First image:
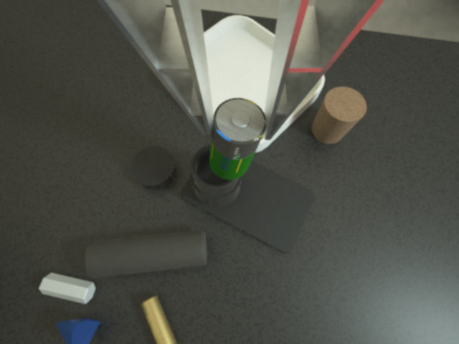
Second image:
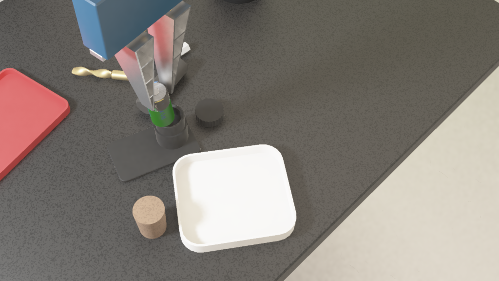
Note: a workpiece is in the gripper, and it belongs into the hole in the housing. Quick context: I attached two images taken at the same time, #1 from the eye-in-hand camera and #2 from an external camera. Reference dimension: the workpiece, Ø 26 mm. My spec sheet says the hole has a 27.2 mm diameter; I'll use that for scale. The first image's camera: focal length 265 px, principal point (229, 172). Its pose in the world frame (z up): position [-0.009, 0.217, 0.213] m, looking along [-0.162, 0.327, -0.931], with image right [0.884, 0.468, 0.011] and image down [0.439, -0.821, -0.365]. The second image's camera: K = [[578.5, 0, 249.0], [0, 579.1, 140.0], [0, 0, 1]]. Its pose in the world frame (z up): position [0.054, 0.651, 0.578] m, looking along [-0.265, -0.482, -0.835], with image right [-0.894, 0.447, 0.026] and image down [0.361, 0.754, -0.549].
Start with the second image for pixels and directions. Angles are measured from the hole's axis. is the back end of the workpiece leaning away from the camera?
no
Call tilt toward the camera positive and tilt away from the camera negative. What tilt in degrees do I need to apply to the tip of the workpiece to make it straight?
+4°
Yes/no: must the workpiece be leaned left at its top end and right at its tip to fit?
no
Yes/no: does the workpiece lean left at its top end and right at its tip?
yes
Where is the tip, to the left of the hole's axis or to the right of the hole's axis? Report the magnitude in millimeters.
7.1 mm left
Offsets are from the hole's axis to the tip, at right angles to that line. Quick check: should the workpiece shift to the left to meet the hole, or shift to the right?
It should shift to the right.
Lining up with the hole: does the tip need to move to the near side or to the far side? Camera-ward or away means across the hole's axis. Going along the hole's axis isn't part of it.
far side
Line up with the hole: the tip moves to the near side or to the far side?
far side
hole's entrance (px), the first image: (215, 165)
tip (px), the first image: (229, 161)
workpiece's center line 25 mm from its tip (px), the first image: (233, 143)
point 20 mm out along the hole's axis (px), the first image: (213, 152)
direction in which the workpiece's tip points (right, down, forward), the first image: [-0.11, 0.36, 0.93]
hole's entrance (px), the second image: (169, 115)
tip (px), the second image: (162, 116)
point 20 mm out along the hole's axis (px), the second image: (167, 104)
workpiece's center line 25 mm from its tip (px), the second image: (159, 104)
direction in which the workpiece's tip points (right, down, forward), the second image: [0.03, 0.48, 0.88]
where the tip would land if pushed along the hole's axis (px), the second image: (163, 120)
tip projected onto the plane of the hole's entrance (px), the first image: (229, 165)
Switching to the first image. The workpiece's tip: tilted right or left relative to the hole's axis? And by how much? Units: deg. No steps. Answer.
6° left
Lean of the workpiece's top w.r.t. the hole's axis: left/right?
right
